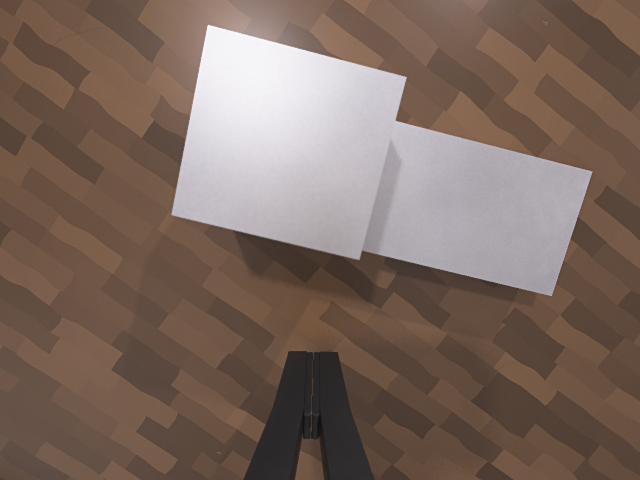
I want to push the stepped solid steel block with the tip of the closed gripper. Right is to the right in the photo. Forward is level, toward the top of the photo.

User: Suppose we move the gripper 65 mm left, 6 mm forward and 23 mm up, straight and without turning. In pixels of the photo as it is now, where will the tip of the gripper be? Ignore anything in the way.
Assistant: (115, 382)

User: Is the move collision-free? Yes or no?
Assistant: Yes
